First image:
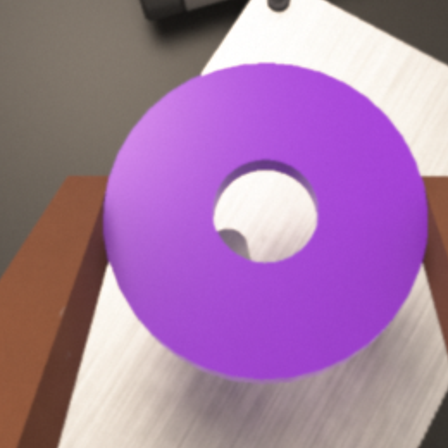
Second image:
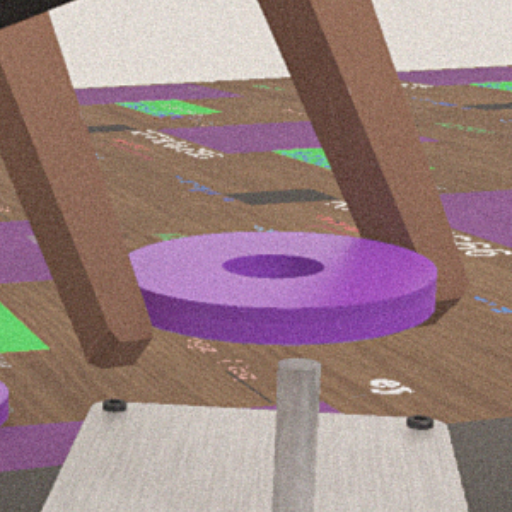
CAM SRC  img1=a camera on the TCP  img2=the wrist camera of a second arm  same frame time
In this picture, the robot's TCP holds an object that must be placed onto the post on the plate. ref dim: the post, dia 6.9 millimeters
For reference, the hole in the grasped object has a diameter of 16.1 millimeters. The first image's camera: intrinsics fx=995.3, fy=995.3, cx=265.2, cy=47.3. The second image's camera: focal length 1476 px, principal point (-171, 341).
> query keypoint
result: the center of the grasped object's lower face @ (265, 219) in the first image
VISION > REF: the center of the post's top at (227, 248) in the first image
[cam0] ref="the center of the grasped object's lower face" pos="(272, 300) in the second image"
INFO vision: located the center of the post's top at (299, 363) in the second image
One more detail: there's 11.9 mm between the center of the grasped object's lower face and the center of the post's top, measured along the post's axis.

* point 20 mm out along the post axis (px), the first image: (219, 220)
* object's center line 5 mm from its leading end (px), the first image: (265, 211)
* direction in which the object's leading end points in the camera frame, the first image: [0.00, 0.42, 0.91]
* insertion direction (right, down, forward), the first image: [0.02, 0.39, 0.92]
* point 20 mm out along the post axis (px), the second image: (304, 246)
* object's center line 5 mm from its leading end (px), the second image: (273, 271)
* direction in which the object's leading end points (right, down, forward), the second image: [0.06, 0.96, 0.29]
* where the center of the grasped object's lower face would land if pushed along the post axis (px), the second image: (269, 370)
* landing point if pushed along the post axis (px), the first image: (267, 236)
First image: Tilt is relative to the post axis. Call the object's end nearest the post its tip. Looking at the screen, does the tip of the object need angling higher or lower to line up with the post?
Higher
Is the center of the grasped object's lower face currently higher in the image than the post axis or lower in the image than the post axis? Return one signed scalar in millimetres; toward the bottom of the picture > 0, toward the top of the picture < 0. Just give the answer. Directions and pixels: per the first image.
-1.9
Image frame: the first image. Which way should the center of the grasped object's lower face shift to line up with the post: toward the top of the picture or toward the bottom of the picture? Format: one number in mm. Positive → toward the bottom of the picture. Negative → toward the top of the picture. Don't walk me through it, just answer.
1.9
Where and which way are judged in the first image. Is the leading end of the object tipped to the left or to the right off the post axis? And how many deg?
left, 1.4°
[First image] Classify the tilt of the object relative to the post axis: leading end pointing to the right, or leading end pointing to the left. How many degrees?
left, 1.4°
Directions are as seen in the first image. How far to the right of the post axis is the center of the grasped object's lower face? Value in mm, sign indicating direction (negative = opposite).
6.6
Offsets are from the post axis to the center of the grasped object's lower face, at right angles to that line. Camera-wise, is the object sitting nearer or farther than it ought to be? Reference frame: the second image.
nearer
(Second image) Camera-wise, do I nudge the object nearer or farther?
farther
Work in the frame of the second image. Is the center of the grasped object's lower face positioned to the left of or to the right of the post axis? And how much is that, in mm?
left, 4.7 mm
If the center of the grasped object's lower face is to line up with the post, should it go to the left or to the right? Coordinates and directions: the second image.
right
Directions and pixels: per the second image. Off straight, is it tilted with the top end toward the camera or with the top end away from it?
Top toward
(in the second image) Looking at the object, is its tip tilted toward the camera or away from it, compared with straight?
away
